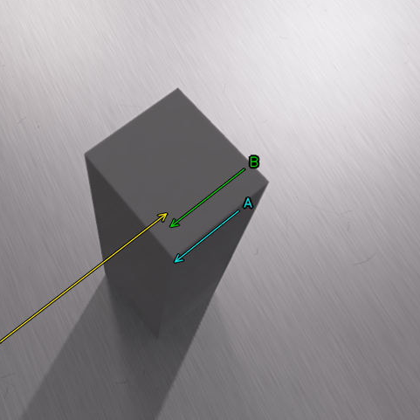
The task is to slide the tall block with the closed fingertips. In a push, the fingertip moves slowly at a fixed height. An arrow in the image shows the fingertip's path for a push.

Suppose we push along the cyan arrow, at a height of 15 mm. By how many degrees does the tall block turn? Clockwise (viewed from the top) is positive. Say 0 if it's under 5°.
0
